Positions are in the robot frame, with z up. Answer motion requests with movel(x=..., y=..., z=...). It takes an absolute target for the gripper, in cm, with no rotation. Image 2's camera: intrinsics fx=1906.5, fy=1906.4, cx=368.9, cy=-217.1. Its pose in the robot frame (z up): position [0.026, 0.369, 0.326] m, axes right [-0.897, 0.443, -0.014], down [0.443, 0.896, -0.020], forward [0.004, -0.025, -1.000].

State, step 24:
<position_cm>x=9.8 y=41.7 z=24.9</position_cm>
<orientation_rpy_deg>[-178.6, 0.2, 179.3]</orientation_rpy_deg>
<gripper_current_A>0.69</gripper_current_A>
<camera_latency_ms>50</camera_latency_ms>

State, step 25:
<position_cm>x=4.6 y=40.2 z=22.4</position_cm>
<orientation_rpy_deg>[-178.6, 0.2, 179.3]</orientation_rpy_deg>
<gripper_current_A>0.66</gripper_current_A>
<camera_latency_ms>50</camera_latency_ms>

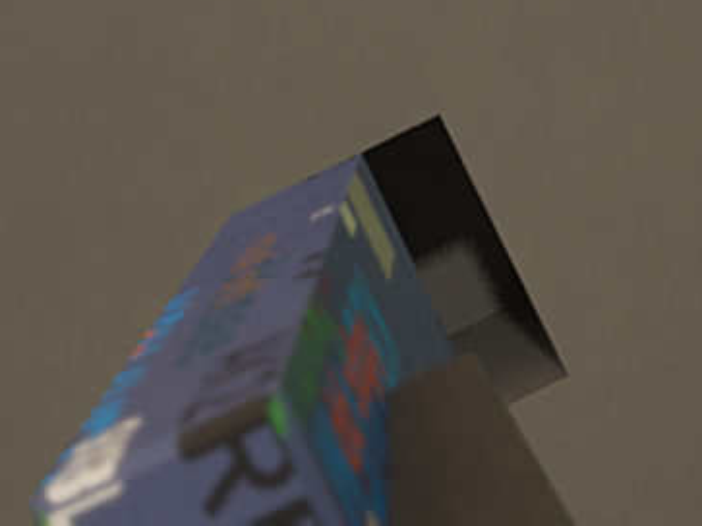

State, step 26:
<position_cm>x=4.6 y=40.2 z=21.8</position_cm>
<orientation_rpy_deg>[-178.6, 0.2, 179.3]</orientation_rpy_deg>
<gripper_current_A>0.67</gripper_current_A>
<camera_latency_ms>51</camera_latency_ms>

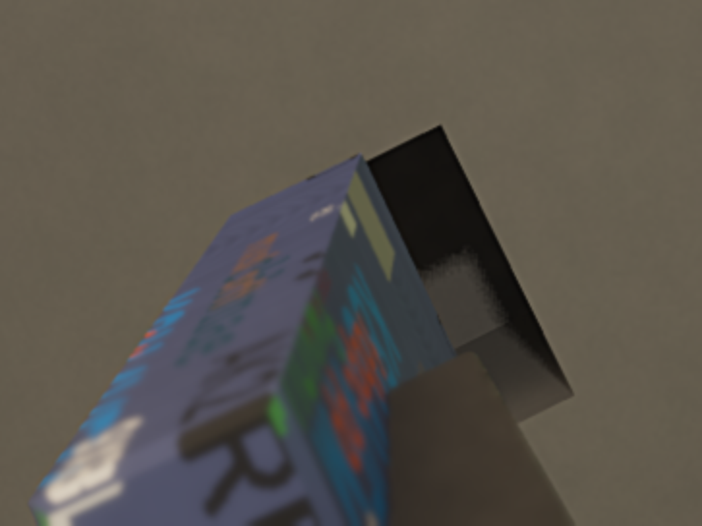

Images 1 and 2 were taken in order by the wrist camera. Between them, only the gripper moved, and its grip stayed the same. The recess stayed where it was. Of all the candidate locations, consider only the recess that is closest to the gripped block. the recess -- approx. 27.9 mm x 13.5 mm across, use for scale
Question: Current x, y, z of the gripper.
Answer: x=4.6 y=40.2 z=21.8

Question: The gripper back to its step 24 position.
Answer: movel(x=9.8, y=41.7, z=24.9)

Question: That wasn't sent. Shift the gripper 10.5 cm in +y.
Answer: movel(x=4.6, y=50.7, z=21.8)

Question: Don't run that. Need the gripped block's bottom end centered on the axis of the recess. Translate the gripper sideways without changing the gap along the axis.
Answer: movel(x=4.1, y=40.8, z=21.8)

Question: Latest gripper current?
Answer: 0.67 A
